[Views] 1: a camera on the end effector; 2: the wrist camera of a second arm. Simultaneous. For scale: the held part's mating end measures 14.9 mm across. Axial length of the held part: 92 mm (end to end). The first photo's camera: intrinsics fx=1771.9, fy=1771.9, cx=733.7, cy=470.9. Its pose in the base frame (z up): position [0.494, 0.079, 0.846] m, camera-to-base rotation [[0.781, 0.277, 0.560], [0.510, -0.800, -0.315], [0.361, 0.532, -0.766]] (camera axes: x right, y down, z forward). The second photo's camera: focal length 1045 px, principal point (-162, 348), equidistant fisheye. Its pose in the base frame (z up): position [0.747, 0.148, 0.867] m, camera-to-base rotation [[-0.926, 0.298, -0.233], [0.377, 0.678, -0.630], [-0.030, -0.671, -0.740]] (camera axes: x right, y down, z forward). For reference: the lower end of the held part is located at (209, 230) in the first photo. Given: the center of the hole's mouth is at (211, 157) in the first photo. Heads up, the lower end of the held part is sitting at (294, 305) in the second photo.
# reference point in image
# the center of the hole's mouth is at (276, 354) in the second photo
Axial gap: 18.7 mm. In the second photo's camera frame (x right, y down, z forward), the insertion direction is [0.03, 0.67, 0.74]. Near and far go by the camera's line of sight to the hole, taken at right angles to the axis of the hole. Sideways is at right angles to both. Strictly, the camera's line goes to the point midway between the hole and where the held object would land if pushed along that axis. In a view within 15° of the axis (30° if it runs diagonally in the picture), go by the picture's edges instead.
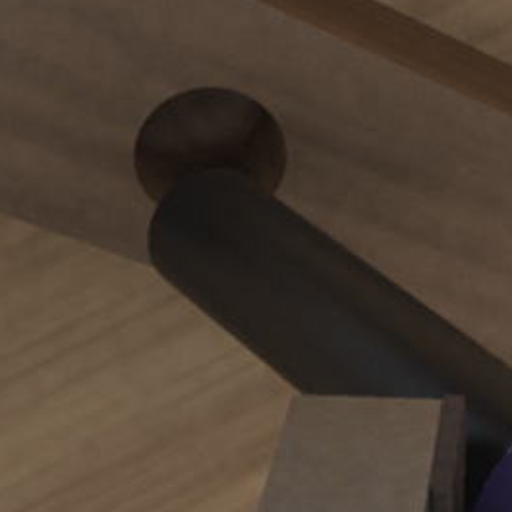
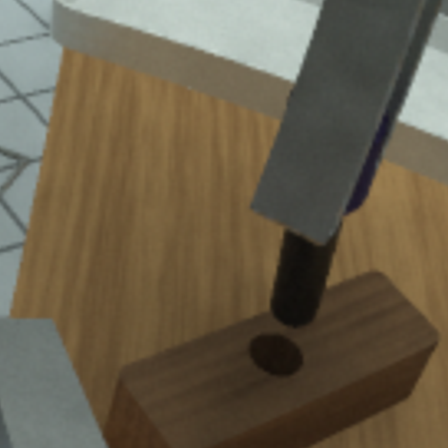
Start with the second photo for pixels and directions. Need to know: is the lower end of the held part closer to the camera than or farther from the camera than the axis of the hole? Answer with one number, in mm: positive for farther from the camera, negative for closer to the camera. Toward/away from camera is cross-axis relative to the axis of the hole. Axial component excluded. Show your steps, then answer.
The second photo: leading end at (294, 305), hole at (276, 354)
The first photo: leading end at (209, 230), hole at (211, 157)
Let g be the gap along the axis, d the offset away from the second photo's camera, and s the offset to the right in the second photo
s ≈ -0.3 mm
In the second photo it looks 15.4 mm out along the axis: 0.72 g + 0.69 d = 15.4
In the first photo it looks -2.8 mm across the axis (right is positive): -1.0 d + 0.09 s = -2.8
Solving: g = 18.7 mm, d = 2.8 mm
Answer: 2.8
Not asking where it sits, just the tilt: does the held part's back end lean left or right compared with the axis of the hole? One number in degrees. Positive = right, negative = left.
-3
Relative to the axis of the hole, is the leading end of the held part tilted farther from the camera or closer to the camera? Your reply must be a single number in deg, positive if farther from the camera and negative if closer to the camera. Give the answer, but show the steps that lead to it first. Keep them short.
Leading end at (294, 305)
30 mm back along its center line: (306, 253)
If it were straight, that would be at (322, 228)
The difference has a component of 23.2 px closer to the camera
At about 2.22 px/mm, that's 23.2 / 2.22 = 10.5 mm
Its back end leans asin(10.5 / 30) = 20° that way, so its leading end points farther from the camera
Answer: 20
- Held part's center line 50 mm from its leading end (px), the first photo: (467, 430)
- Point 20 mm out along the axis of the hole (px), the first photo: (235, 228)
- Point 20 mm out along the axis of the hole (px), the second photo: (294, 308)
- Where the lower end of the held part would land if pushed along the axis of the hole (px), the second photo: (277, 348)
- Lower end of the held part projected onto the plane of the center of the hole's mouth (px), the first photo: (188, 164)
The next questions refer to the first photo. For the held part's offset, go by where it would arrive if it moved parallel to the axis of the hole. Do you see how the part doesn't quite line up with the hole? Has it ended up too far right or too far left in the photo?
It's ended up too far left.
